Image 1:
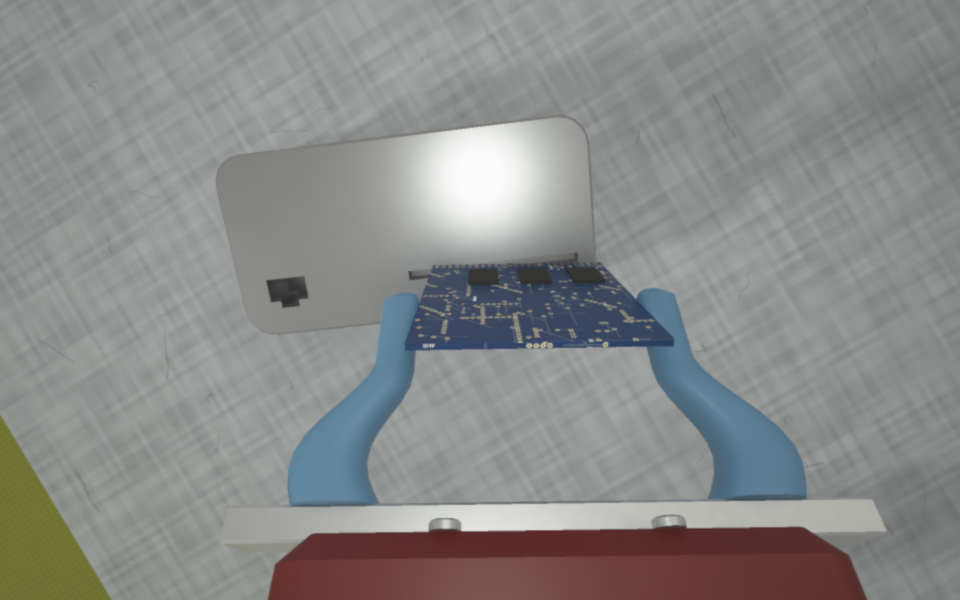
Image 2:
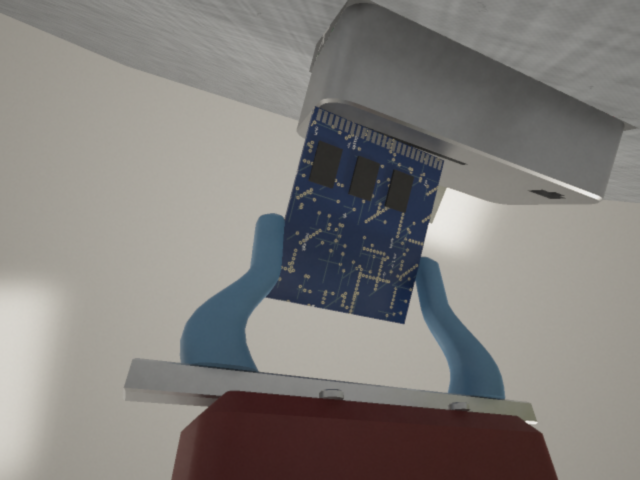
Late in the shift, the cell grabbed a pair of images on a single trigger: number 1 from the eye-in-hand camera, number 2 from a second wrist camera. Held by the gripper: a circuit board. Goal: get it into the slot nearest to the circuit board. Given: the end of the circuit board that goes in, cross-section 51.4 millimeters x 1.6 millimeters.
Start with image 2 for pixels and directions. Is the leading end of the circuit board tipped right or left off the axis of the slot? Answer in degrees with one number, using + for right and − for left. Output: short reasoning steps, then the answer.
Leading end at (383, 135)
50 mm back along its center line: (347, 280)
If it were straight, that would be at (344, 278)
The difference has a component of 3.2 px right
At about 2.99 px/mm, that's 3.2 / 2.99 = 1.1 mm
Its back end leans asin(1.1 / 50) = 1° that way, so its leading end points left
=> -1
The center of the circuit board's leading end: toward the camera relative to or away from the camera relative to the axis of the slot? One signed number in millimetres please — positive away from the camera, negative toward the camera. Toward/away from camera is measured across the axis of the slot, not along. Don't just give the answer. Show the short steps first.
Leading end at (383, 135), slot at (402, 141)
Gap along the axis ≈ 0.4 mm
Pushed straight in, it lands at (384, 134)
Its miss has a component of 3.0 px toward the camera
Scale that way ≈ 0.92 px/mm
Offset = 3.0 / 0.92 = 3.3 mm
=> -3.3
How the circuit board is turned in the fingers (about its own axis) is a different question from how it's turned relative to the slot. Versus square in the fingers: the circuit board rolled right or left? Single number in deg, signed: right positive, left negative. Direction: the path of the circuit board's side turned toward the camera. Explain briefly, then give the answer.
Across its leading end, its midline runs from (316, 107) to (441, 160)
Square in the fingers, that would run from (316, 107) to (441, 160)
So it's rolled about 0°
=> 0
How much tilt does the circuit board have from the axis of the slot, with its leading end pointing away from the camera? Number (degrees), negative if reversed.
4
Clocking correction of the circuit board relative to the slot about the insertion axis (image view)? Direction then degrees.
CCW 6 deg
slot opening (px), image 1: (492, 266)
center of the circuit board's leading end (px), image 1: (516, 265)
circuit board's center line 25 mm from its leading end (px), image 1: (523, 289)
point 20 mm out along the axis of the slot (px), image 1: (493, 279)
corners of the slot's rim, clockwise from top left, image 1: (408, 271), (577, 252), (578, 261), (409, 280)
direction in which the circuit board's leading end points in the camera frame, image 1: [0.00, -0.30, 0.95]
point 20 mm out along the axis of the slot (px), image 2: (386, 197)
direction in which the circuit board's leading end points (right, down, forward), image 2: [0.25, -0.97, 0.04]
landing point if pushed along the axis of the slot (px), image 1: (516, 265)
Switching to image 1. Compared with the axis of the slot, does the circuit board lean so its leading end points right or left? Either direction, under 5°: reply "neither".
neither
